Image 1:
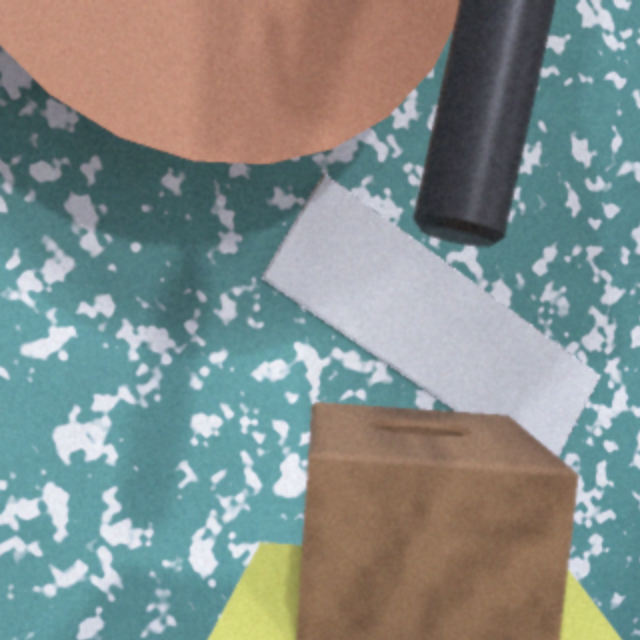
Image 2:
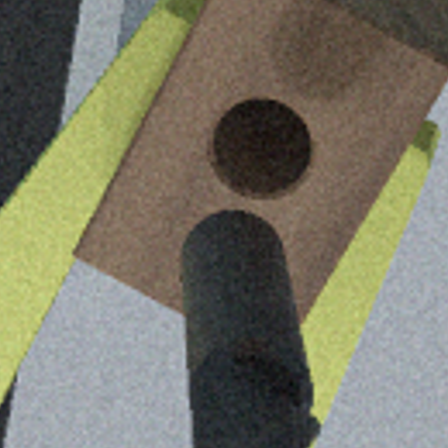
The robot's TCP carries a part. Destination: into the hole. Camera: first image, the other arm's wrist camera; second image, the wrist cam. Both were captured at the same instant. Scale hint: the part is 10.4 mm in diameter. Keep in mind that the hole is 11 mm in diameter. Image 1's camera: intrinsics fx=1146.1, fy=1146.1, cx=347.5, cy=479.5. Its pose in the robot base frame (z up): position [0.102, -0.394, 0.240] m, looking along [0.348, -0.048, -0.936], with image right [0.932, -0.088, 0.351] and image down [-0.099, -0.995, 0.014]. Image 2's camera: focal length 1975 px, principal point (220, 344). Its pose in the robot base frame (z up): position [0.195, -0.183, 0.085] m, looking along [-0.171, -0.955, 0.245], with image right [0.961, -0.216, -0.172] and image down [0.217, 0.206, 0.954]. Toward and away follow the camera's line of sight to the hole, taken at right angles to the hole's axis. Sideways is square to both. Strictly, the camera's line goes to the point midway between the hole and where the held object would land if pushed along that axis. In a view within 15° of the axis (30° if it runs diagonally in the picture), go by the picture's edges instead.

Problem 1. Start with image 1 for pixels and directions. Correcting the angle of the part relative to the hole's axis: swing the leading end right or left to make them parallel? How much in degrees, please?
7.3° right

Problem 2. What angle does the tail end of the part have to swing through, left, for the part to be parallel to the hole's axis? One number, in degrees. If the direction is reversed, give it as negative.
7.3

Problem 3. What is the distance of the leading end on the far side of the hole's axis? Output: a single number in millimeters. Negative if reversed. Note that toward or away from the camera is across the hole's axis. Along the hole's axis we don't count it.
-3.5

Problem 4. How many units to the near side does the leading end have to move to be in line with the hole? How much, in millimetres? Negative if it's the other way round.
-3.5

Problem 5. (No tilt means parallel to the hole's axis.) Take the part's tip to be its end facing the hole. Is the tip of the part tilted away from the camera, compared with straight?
No

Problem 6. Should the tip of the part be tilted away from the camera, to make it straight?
Yes
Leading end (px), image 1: (456, 237)
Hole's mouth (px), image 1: (420, 427)
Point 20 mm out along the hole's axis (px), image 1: (435, 255)
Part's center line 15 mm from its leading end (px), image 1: (485, 103)
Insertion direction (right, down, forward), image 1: [-0.07, 0.98, 0.19]
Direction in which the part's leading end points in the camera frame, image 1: [-0.21, 0.98, 0.05]
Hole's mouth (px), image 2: (261, 147)
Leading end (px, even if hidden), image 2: (232, 256)
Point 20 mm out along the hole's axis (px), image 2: (235, 209)
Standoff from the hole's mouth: 22.1 mm
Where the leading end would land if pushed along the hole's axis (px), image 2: (260, 184)
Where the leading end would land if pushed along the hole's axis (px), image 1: (439, 433)

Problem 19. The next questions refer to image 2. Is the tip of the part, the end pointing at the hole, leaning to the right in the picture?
No

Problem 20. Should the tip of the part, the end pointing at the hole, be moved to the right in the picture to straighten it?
Yes
